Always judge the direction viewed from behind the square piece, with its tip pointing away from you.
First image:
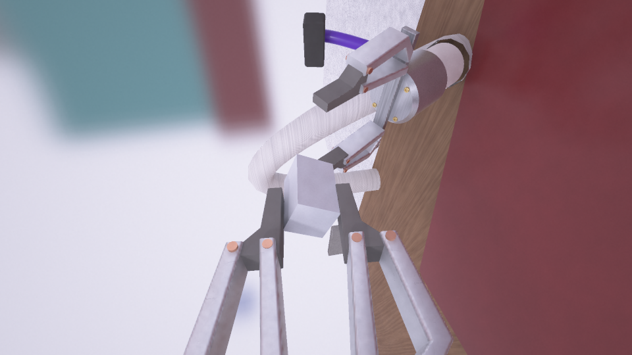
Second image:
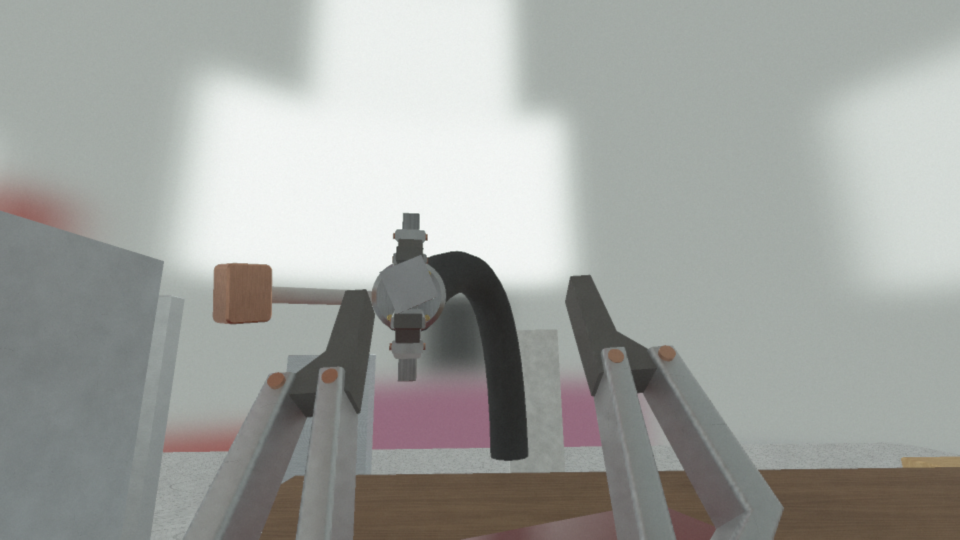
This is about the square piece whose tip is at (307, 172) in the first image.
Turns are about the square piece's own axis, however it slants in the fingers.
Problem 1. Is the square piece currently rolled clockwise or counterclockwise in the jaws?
clockwise
